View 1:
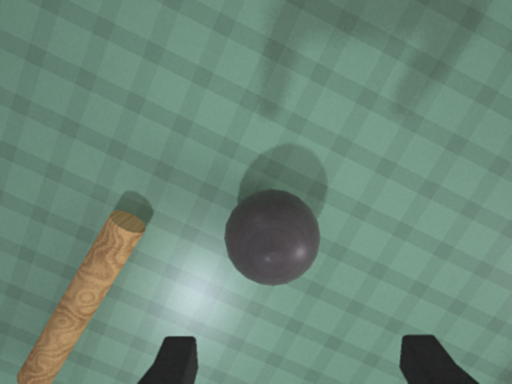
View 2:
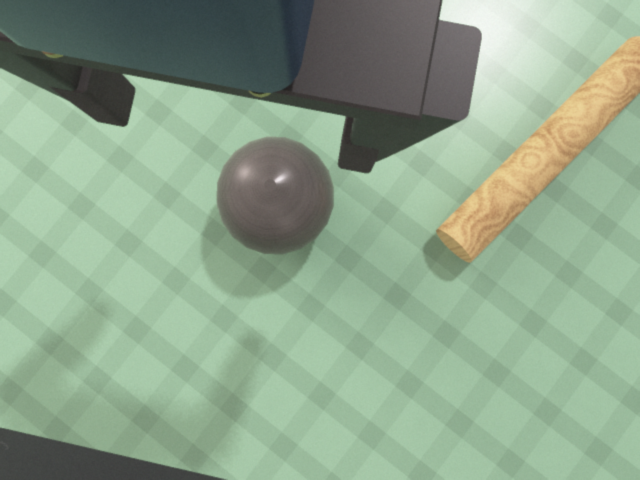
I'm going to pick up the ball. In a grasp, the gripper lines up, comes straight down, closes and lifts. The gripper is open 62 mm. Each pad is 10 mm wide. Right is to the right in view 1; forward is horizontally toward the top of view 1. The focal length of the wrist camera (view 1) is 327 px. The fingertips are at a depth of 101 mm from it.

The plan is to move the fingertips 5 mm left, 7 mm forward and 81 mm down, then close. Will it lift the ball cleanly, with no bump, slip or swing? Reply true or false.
true
